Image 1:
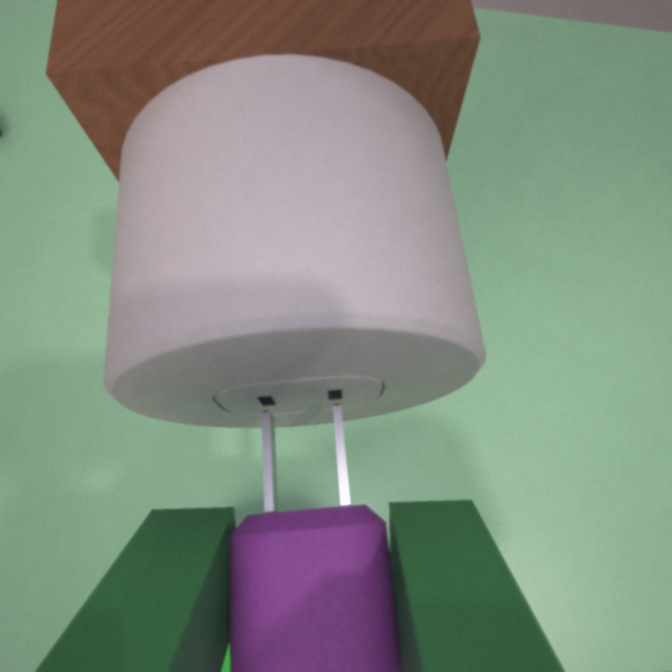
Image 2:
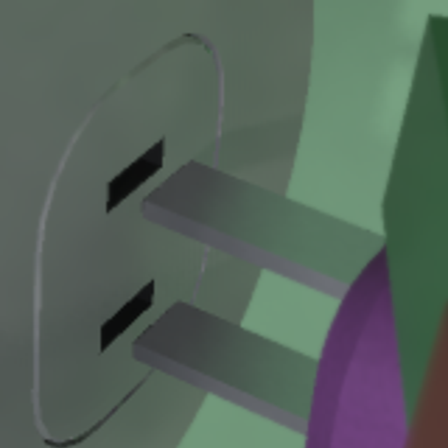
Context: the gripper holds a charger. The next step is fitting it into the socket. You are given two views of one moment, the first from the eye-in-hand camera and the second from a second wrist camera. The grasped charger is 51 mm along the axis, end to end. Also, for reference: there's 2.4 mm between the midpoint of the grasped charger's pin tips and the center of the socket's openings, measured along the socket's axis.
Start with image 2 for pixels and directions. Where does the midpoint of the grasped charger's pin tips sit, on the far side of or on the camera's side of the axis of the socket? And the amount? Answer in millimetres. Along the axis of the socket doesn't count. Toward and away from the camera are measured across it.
0 mm
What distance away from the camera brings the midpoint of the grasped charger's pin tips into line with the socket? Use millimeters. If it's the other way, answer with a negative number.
0
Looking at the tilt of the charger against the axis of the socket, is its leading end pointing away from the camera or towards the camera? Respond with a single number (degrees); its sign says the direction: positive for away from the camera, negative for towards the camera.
0
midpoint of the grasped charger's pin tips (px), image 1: (302, 410)
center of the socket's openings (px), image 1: (301, 398)
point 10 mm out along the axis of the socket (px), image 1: (304, 452)
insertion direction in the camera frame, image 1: [-0.09, -0.93, 0.35]
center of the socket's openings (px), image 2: (131, 247)
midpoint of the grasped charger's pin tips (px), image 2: (157, 259)
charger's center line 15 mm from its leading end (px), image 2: (340, 336)
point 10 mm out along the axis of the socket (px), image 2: (250, 296)
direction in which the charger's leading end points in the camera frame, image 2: [-0.86, -0.38, 0.34]
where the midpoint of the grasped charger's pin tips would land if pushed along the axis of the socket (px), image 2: (129, 247)
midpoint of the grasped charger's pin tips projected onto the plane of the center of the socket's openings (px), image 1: (301, 397)
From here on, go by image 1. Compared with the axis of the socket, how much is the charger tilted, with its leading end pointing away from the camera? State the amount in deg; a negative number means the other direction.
0
